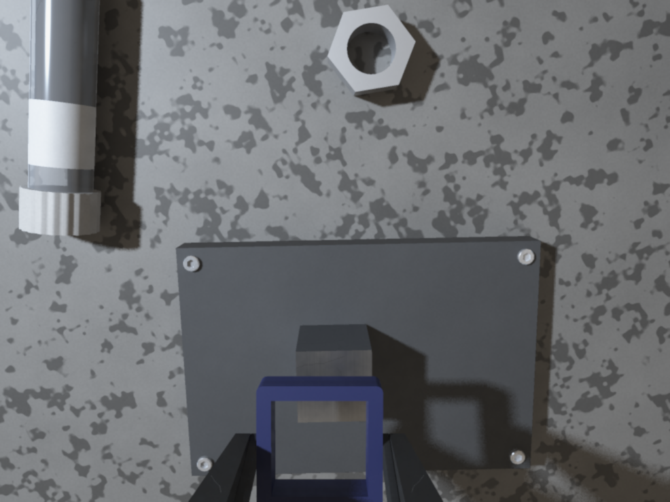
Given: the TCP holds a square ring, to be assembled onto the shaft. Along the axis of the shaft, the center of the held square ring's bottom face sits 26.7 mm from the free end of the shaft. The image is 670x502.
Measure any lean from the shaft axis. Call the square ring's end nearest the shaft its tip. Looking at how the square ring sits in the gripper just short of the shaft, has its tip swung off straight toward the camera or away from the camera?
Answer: Its tip has swung 8° away from the camera.

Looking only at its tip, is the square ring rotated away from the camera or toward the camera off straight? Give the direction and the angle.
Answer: Away from the camera, 8°

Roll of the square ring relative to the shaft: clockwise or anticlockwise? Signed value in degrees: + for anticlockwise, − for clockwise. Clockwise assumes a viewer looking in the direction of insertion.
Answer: -1

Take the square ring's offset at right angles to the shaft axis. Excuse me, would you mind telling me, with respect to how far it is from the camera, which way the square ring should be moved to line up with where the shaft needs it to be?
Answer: Nearer the camera

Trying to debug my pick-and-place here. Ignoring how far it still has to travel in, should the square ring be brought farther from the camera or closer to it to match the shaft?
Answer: Closer

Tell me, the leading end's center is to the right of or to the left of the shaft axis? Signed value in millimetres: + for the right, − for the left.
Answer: -4

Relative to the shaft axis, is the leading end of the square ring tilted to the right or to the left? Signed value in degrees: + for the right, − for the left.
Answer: 1

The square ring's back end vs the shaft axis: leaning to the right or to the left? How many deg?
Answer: Left, 1°
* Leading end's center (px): [320, 434]
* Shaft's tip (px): [334, 386]
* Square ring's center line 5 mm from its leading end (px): [320, 441]
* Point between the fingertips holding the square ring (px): [320, 442]
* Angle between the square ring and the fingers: 13°
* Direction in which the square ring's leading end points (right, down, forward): [0.00, -0.04, 1.00]
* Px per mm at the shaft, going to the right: 3.1
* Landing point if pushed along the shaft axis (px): [321, 392]
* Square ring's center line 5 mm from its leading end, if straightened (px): [320, 443]
